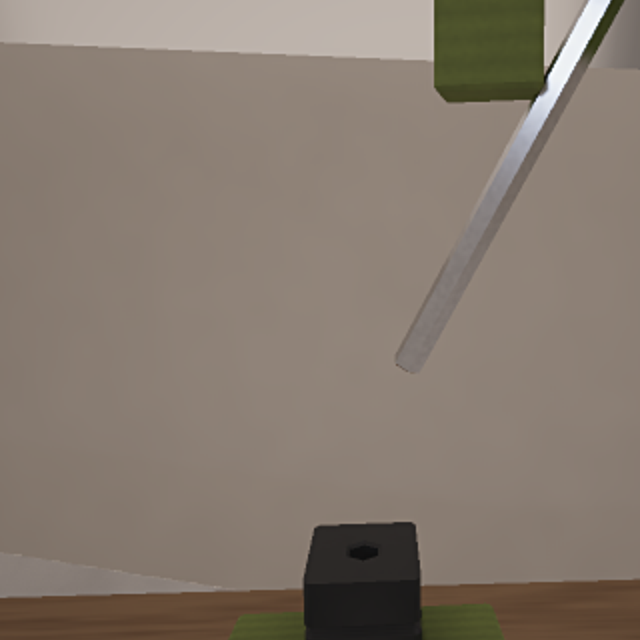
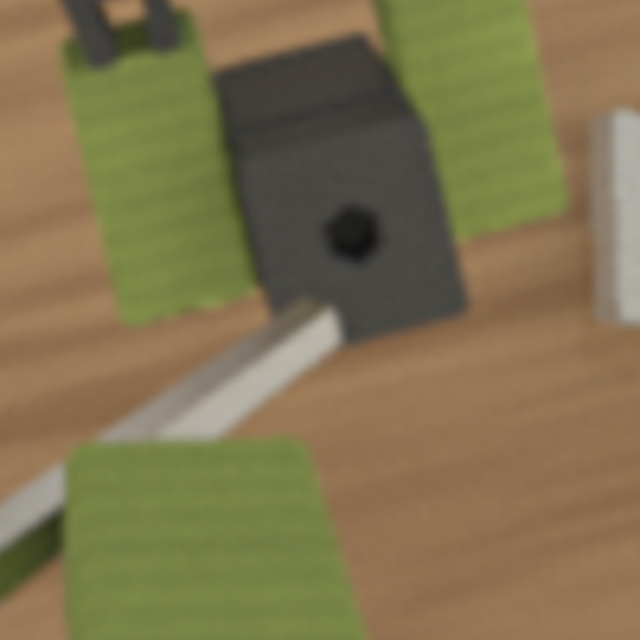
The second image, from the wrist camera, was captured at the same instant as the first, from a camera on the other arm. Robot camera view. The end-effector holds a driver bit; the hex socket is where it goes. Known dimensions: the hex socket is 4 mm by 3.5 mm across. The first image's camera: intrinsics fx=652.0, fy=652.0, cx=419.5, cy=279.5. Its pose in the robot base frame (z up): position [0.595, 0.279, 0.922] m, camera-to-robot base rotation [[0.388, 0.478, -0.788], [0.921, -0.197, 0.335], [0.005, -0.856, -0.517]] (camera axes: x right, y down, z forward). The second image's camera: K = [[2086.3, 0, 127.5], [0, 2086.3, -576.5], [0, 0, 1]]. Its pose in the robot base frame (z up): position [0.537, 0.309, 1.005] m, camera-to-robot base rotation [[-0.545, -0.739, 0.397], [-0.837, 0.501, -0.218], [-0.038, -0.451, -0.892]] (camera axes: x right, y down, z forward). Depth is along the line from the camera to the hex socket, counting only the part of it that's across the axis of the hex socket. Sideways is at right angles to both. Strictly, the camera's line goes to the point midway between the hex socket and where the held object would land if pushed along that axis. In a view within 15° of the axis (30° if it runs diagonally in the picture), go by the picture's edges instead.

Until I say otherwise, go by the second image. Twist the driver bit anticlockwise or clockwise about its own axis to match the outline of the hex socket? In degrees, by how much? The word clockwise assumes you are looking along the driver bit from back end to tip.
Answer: Can't tell exactly from this view: somewhere between 9° clockwise and 21° anticlockwise. I'd look again from closer, or from another side.
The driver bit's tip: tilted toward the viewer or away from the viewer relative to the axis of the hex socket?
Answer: away
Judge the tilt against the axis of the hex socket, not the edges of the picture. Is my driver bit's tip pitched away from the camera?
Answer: Yes.
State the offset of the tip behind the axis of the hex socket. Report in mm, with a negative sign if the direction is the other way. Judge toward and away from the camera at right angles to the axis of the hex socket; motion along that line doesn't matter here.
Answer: -6
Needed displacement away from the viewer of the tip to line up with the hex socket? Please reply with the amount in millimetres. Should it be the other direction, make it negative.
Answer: 6
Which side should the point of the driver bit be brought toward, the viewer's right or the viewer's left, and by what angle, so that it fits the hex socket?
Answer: The viewer's left, 24°
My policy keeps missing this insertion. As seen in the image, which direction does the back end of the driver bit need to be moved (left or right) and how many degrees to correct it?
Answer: Right, 24 degrees
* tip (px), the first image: (406, 365)
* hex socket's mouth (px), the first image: (363, 550)
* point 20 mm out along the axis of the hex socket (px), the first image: (360, 391)
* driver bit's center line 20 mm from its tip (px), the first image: (491, 209)
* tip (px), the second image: (313, 329)
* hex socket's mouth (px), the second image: (354, 237)
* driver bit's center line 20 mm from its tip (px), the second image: (167, 435)
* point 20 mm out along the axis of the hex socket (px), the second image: (410, 358)
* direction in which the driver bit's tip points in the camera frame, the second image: [0.43, 0.13, 0.89]
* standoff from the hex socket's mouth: 24 mm
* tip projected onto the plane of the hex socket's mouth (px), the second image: (262, 187)
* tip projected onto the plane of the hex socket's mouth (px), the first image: (408, 569)
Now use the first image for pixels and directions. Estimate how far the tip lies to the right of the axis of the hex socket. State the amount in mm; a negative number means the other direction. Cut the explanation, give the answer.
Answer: 5
